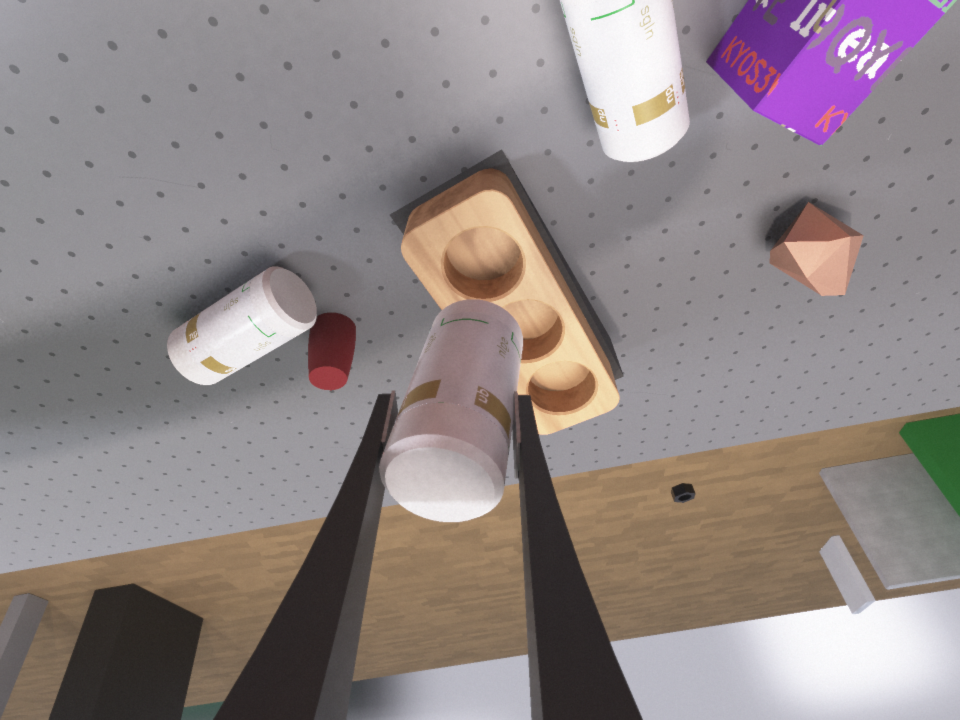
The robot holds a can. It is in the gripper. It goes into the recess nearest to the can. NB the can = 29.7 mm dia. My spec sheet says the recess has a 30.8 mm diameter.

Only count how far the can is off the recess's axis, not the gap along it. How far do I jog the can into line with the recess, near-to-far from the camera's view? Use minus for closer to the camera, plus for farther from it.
-1.7 mm
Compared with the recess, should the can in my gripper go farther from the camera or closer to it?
It should go closer to the camera.
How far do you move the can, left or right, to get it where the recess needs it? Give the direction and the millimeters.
1.6 mm right
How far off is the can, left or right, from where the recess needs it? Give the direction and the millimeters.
1.6 mm left
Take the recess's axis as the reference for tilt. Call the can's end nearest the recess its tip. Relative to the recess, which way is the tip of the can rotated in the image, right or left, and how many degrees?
Right, 7 degrees
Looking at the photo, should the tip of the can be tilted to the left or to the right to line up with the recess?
To the left.
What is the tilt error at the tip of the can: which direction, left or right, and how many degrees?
Right, 7°
